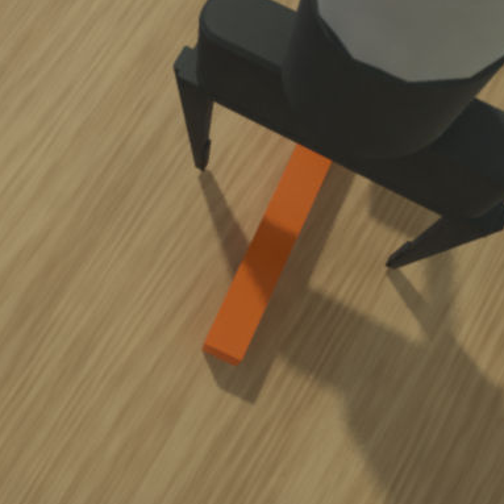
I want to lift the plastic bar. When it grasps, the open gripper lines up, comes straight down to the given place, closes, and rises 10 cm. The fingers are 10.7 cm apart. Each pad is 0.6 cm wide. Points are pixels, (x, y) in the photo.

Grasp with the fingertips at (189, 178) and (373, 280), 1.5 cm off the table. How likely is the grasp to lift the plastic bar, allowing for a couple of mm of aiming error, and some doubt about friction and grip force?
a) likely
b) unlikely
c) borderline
a
